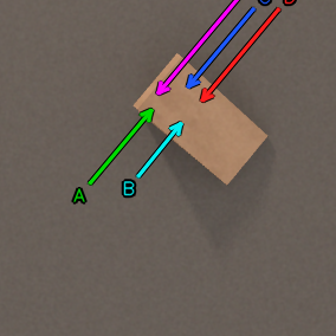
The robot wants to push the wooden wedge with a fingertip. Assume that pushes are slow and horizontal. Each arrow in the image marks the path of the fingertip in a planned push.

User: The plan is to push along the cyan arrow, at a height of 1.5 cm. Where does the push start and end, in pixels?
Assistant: From [138, 176] to [180, 124]

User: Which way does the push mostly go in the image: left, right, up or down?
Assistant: up

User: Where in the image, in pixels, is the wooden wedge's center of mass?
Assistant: [191, 112]

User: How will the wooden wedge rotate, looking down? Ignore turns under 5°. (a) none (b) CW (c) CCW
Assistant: a
